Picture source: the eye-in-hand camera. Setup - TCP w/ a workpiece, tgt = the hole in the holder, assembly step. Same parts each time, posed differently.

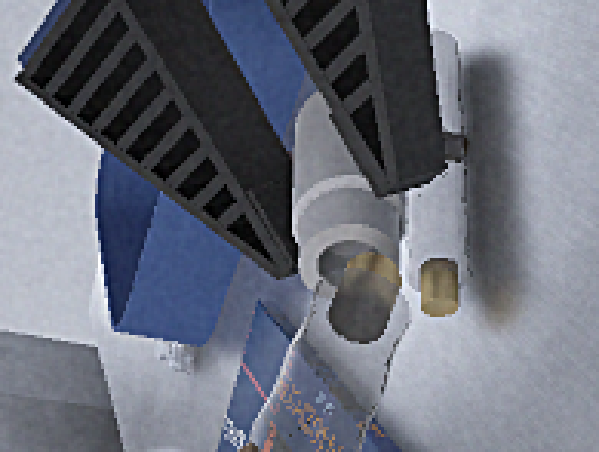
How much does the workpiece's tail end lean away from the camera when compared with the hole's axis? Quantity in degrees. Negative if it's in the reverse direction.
-3

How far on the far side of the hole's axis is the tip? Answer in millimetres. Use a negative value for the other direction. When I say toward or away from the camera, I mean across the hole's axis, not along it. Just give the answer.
-2.8

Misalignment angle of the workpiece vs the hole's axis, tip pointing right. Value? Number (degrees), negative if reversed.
16

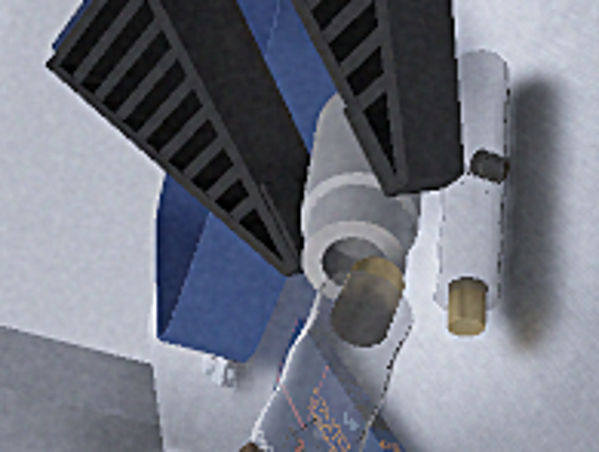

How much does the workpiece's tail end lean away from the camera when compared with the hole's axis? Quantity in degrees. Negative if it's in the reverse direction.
-1

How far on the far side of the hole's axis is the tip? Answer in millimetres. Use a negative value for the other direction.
0.5

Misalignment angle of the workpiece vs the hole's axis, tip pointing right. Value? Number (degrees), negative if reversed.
11

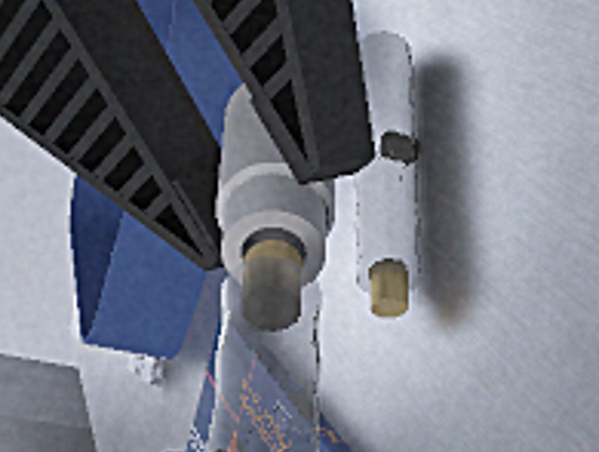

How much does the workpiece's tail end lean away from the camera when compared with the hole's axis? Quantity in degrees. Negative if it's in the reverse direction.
0

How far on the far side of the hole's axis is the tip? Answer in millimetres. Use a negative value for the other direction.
0.0

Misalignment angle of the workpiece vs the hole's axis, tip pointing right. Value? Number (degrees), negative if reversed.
0

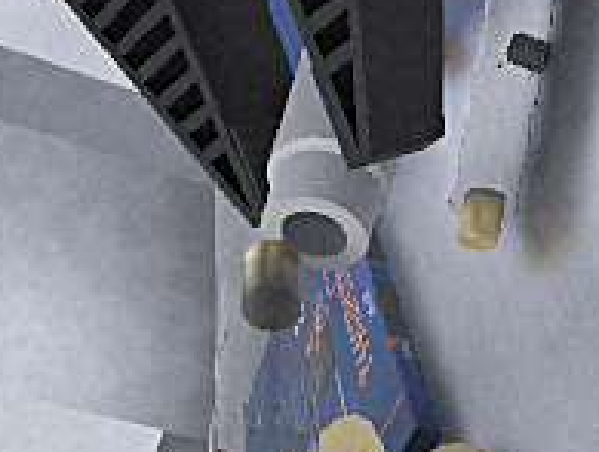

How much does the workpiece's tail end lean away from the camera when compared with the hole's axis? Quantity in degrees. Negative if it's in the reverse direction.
-14

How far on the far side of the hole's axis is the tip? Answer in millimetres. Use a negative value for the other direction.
7.7

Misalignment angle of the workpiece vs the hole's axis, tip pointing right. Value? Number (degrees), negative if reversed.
-9

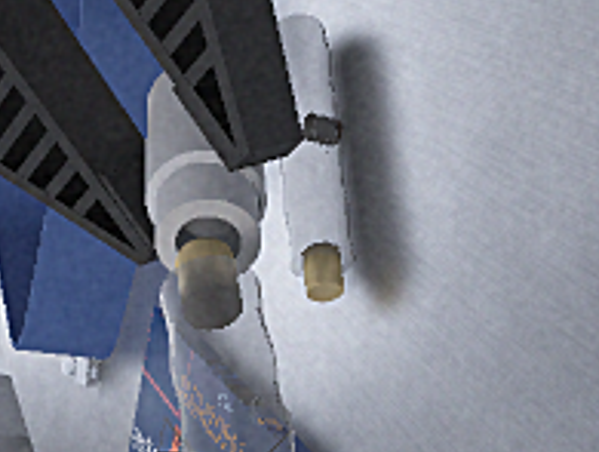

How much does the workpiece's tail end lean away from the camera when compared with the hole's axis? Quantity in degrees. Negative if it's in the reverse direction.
0

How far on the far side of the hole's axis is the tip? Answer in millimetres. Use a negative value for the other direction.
1.3

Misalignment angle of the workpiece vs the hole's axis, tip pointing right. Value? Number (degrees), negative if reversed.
-6

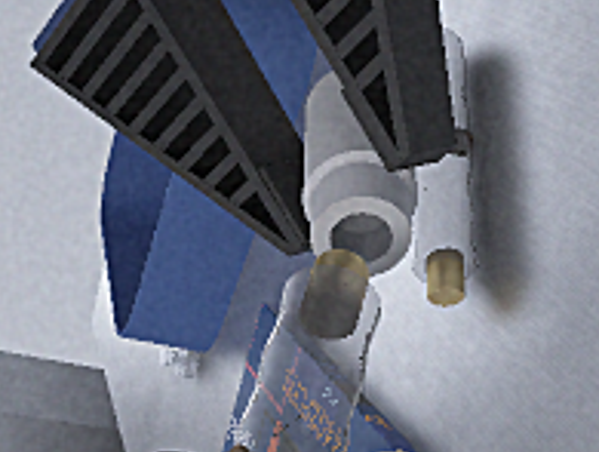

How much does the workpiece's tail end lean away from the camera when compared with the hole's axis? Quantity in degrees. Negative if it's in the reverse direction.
-2

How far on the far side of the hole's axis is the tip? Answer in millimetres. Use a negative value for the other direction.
-2.1

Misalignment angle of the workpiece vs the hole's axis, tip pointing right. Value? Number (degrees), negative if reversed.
11

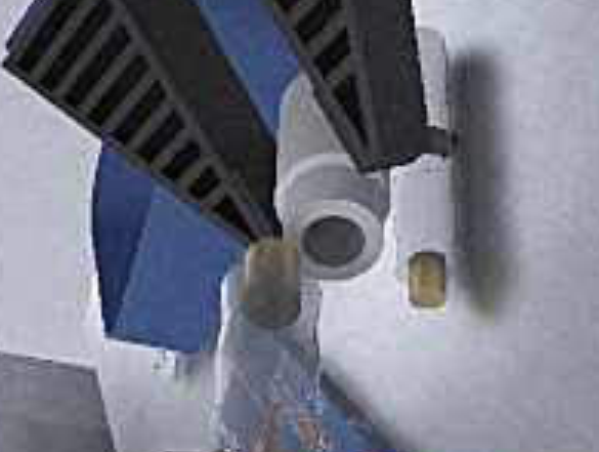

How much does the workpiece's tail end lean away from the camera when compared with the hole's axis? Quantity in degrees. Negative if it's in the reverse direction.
0

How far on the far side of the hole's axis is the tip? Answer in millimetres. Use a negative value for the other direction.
-1.6

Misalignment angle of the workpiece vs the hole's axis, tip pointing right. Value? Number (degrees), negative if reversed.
0

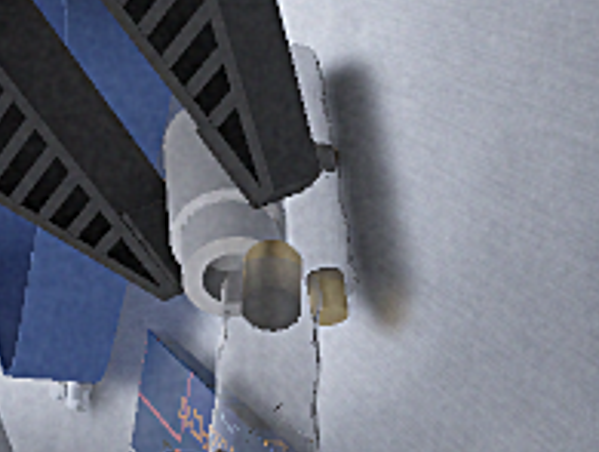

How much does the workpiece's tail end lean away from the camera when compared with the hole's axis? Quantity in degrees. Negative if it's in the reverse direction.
-1

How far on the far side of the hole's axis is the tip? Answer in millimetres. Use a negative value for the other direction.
-3.2

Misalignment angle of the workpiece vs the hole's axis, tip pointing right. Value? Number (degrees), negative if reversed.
8
